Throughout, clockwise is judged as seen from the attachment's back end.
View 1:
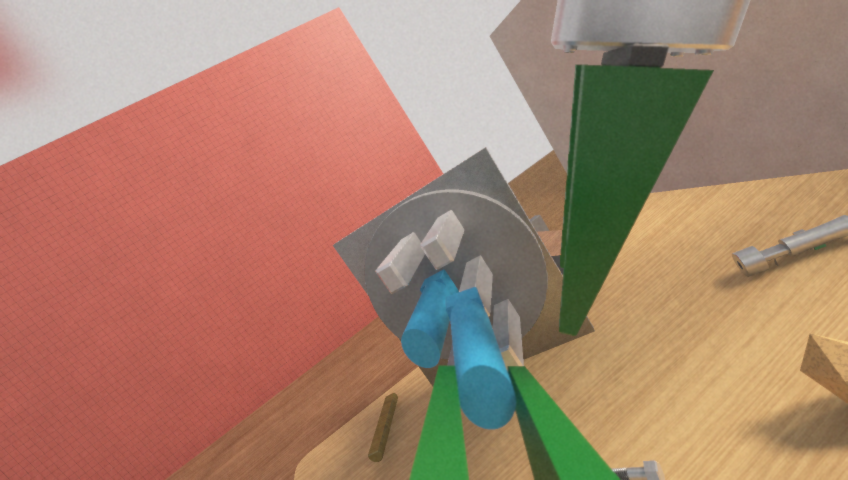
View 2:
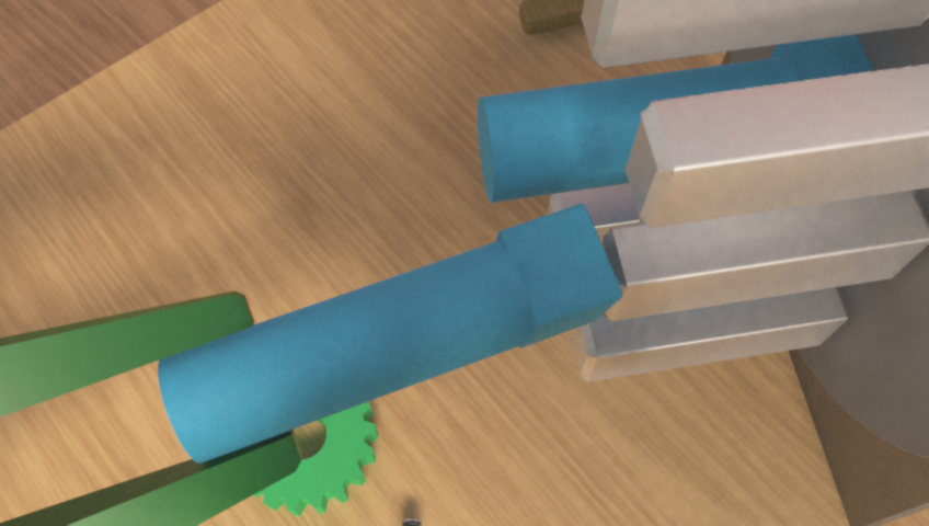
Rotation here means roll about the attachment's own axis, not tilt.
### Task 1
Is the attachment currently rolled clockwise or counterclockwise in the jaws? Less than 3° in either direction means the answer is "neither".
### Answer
counterclockwise

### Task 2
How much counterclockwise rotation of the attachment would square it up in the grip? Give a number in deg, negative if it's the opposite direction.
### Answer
-20.5
